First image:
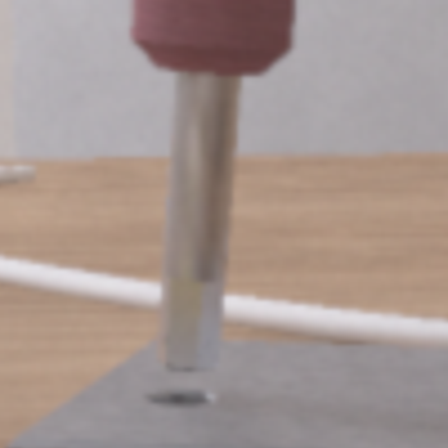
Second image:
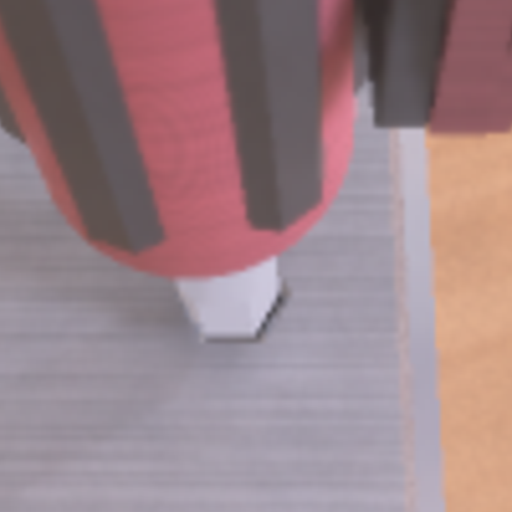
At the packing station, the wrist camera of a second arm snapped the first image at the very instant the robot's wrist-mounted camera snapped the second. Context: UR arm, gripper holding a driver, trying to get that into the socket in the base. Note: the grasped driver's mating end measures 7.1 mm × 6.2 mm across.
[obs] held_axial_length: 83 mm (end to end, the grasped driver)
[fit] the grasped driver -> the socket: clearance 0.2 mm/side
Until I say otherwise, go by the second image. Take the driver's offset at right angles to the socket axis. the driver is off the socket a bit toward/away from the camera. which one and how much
toward, 1 mm
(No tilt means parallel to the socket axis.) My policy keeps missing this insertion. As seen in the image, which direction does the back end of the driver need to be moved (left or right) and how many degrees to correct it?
Right, 5 degrees
